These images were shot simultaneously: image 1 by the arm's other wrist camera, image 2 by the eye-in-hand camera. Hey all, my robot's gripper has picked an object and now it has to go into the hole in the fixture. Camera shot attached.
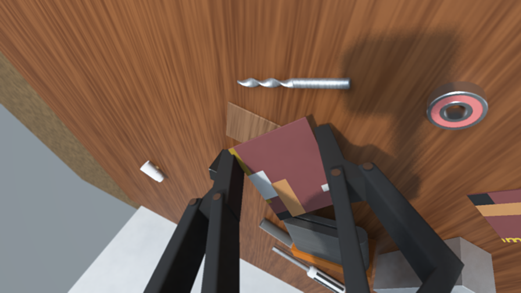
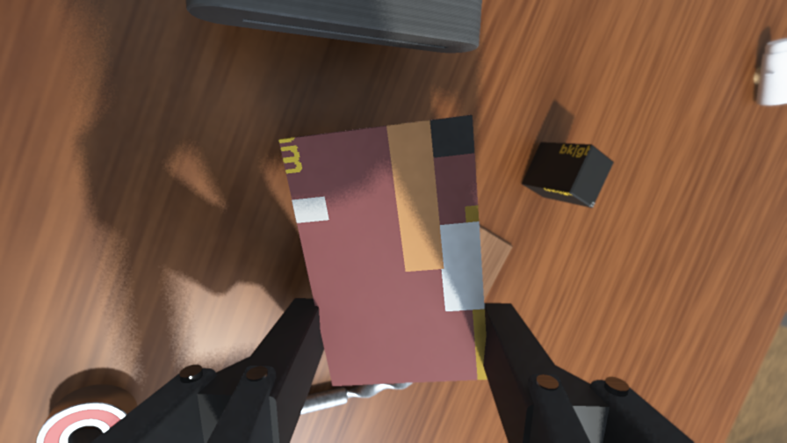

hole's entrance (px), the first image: x=320, y=223
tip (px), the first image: x=310, y=211
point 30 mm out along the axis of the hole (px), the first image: x=314, y=205
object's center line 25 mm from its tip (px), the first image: x=299, y=192
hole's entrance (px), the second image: x=357, y=35
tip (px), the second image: x=372, y=127
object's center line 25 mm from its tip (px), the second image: x=384, y=213
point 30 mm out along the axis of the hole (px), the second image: x=357, y=151
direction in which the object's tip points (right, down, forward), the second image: [-0.13, -0.95, -0.29]
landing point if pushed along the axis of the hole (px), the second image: x=373, y=35
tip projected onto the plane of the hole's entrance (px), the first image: x=315, y=225
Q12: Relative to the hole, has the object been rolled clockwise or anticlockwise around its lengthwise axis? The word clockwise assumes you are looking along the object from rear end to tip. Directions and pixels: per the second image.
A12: anticlockwise
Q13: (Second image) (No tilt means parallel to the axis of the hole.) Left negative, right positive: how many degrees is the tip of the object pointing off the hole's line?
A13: -9°
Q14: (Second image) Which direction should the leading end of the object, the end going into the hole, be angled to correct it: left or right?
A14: right
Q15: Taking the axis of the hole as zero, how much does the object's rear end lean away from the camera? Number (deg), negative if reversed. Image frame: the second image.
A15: 3
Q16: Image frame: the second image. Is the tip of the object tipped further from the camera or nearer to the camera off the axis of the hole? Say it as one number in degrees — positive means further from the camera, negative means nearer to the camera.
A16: -3
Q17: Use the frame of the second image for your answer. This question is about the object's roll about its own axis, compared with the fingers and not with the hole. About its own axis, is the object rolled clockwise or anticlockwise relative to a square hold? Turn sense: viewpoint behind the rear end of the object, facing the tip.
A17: anticlockwise
